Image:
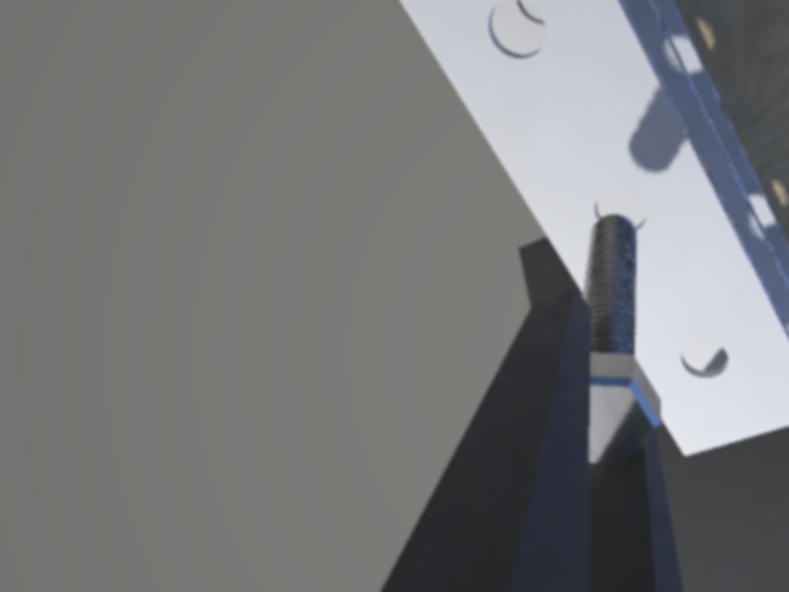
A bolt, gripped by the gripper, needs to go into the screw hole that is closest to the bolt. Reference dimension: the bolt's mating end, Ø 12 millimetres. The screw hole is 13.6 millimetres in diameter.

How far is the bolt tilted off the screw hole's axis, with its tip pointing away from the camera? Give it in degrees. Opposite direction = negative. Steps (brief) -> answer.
If it were straight, the bolt would be seen about 30° from end-on
It's seen about 25° from end-on
Its back end leans 30 - 25 = 5° towards the camera, so its tip points away from the camera
So: 5
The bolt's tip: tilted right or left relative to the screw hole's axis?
Left
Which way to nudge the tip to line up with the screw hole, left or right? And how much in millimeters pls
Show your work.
Tip at (614, 234), screw hole at (620, 211)
Gap along the axis ≈ 12.1 mm
Pushed straight in, it lands at (621, 211)
Its miss has a component of 0.5 px right
Scale that way ≈ 3.89 px/mm
Offset = 0.5 / 3.89 = 0.1 mm
So: 0.1 mm left
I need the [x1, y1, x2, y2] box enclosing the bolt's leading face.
[590, 213, 637, 255]
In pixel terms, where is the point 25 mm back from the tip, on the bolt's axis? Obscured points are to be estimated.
(610, 281)
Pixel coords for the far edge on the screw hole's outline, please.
(613, 233)
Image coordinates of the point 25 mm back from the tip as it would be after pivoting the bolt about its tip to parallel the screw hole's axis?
(597, 288)
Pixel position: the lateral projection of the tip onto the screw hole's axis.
(613, 234)
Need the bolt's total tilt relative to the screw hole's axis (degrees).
8
